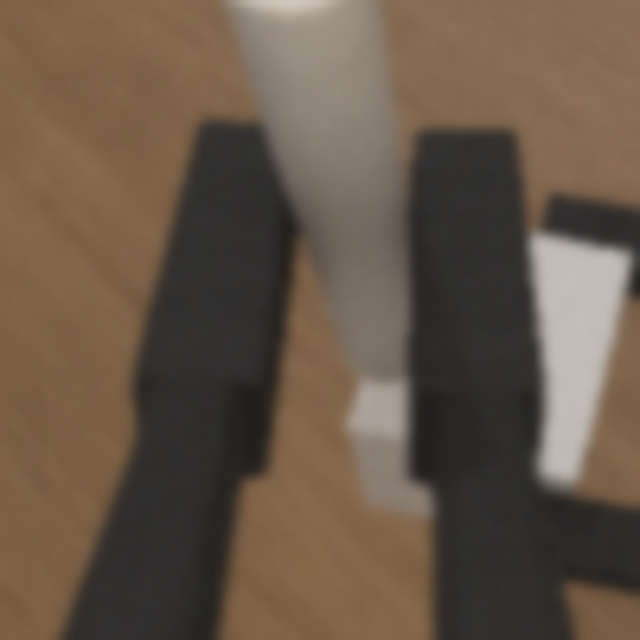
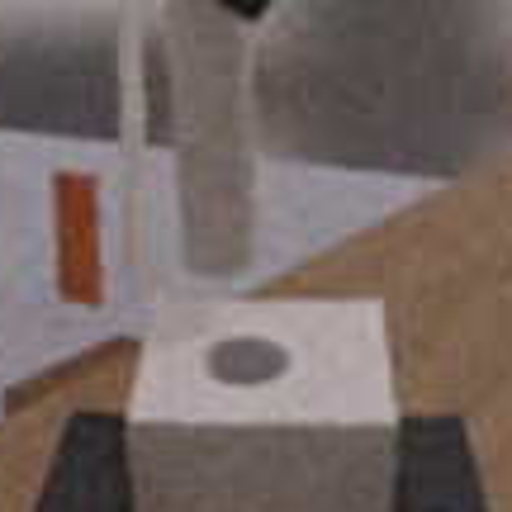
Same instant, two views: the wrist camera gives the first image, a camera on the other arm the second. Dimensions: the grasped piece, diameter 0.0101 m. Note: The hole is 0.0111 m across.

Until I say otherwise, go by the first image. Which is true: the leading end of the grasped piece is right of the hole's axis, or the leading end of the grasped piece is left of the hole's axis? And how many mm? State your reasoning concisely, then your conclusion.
Leading end at [384, 343], hole at [498, 358]
Gap along the axis ≈ 7.1 mm
Pushed straight in, it lands at [386, 359]
Its miss has a component of 112.0 px left
Scale that way ≈ 8.18 px/mm
Offset = 112.0 / 8.18 = 13.7 mm
Final answer: 13.7 mm left
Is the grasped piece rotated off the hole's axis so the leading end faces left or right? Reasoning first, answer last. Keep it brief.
Leading end at [384, 343]
50 mm back along its center line: [348, 193]
If it were straight, that would be at [368, 181]
The difference has a component of 19.8 px left
At about 11.39 px/mm, that's 19.8 / 11.39 = 1.7 mm
Its rear end leans asin(1.7 / 50) = 2° that way, so its leading end points right
Final answer: Right
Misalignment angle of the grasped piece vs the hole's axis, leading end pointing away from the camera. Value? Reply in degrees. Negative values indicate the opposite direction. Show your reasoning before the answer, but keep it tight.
Leading end at [384, 343]
50 mm back along its center line: [348, 193]
If it were straight, that would be at [368, 181]
The difference has a component of 13.1 px closer to the camera
At about 10.29 px/mm, that's 13.1 / 10.29 = 1.3 mm
Its rear end leans asin(1.3 / 50) = 1° that way, so its leading end points farther from the camera
Final answer: 1
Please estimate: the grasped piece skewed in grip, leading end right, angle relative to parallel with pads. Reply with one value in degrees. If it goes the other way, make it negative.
4
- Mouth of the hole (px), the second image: [245, 360]
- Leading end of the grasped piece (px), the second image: [221, 260]
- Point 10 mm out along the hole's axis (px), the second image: [244, 290]
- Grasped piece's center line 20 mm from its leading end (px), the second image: [213, 116]
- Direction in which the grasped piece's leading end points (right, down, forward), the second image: [0.02, 0.95, 0.31]
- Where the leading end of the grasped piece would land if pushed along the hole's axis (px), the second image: [222, 307]
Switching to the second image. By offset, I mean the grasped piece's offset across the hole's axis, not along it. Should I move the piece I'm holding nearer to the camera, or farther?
I should move it nearer.
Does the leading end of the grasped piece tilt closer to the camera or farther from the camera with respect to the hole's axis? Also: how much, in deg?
2 degrees closer
